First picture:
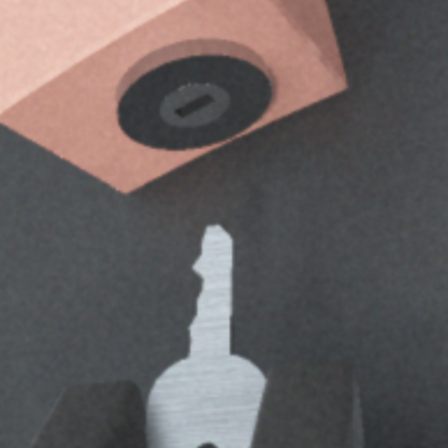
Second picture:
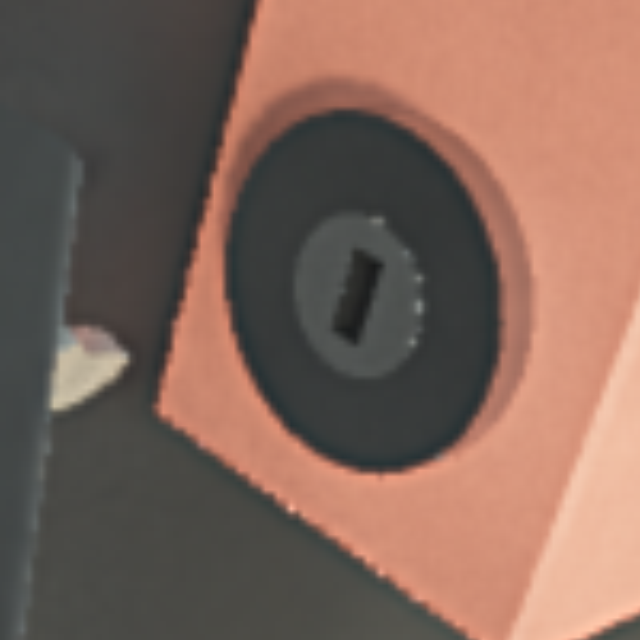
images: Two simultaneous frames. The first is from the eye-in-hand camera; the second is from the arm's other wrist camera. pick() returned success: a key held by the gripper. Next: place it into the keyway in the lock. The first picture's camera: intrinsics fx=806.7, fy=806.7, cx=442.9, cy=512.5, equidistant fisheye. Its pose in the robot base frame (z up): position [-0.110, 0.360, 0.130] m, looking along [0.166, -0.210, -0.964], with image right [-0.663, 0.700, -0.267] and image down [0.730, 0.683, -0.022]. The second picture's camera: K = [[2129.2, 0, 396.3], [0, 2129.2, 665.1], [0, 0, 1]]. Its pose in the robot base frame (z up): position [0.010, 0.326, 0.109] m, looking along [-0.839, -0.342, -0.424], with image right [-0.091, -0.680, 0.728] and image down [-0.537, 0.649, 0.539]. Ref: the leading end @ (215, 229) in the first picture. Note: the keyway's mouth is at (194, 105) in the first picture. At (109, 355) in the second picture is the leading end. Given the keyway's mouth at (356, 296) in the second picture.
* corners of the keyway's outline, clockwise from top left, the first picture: (173, 111), (207, 93), (216, 100), (182, 118)
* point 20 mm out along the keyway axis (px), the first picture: (209, 196)
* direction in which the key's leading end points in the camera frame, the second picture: [0.49, -0.20, 0.85]
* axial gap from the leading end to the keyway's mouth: 26.7 mm
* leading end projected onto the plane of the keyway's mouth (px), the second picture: (359, 298)
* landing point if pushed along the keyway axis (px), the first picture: (194, 105)
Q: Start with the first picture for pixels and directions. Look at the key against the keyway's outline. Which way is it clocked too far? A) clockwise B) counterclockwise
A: A
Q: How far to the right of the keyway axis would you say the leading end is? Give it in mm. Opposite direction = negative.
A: -0.1
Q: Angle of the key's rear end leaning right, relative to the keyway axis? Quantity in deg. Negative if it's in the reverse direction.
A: -11
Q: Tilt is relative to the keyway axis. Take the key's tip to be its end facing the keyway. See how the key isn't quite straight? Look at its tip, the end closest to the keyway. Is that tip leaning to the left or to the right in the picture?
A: Right
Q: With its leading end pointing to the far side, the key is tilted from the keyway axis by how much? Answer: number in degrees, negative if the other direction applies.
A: +1
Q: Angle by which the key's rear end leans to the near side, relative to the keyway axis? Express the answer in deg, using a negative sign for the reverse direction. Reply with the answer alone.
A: +1
